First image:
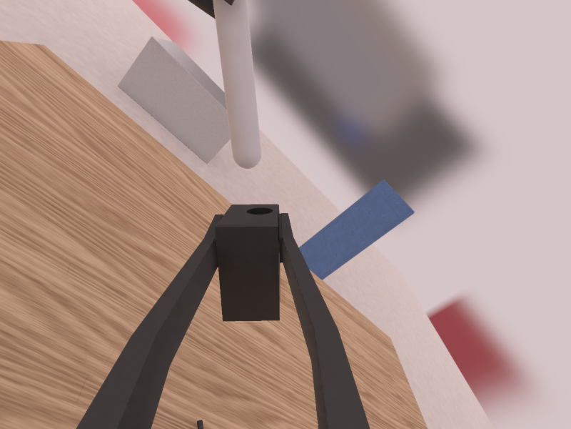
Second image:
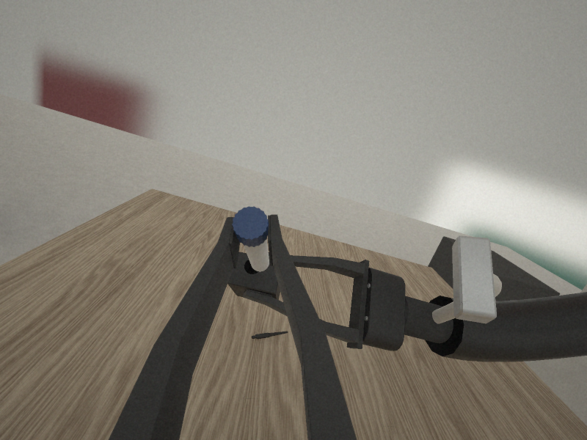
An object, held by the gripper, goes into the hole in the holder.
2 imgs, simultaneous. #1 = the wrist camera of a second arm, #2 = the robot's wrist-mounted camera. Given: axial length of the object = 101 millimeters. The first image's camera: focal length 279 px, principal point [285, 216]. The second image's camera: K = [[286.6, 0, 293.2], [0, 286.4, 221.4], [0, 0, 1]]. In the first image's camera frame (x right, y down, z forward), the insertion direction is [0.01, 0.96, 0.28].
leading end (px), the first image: [248, 168]
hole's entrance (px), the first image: [259, 210]
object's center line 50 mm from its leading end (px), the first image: [237, 67]
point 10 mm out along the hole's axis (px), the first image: [259, 195]
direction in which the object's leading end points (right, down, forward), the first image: [0.07, 0.95, 0.32]
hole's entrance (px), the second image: [252, 266]
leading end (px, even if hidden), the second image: [260, 264]
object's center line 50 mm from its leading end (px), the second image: [256, 248]
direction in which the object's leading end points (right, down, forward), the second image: [-0.05, 0.37, 0.93]
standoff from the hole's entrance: 27.7 mm
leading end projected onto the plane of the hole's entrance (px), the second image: [262, 272]
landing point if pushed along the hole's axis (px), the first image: [250, 216]
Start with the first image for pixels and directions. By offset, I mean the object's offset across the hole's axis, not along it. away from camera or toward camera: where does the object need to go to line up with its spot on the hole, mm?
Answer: away from camera, 10.8 mm
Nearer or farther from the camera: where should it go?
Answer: farther
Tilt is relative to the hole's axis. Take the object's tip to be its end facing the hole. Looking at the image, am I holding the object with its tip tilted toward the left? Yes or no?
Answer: No
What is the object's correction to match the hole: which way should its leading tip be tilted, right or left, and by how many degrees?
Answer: Left, 4 degrees
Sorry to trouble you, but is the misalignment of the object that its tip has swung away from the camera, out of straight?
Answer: Yes
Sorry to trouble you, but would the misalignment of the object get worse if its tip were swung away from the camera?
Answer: Yes
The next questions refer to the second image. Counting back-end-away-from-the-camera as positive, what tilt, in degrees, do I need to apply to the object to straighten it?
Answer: 4 degrees
